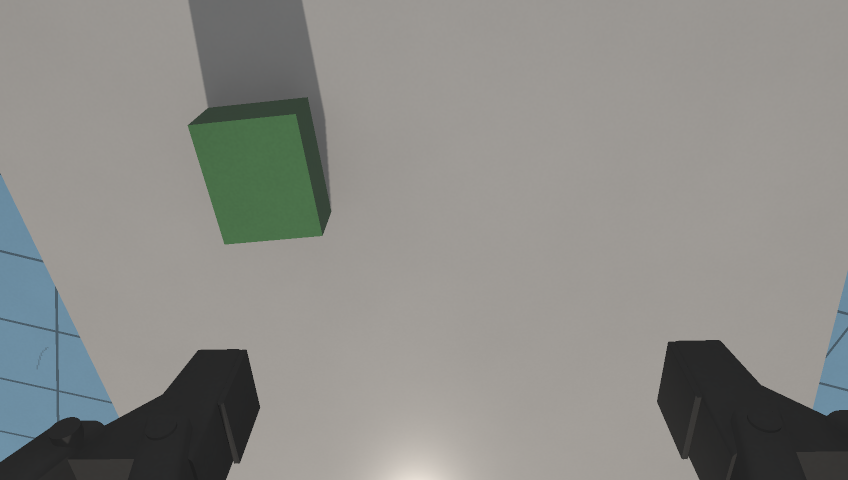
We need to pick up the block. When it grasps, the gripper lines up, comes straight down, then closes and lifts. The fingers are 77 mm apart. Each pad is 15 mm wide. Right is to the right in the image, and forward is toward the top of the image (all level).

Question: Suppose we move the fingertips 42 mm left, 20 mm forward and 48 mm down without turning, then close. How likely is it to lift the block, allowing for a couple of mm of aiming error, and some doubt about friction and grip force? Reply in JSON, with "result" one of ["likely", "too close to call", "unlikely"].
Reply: {"result": "likely"}

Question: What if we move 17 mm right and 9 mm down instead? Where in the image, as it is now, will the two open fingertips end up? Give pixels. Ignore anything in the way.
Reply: (348, 349) and (732, 342)

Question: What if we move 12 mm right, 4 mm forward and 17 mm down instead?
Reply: (328, 310) and (696, 302)
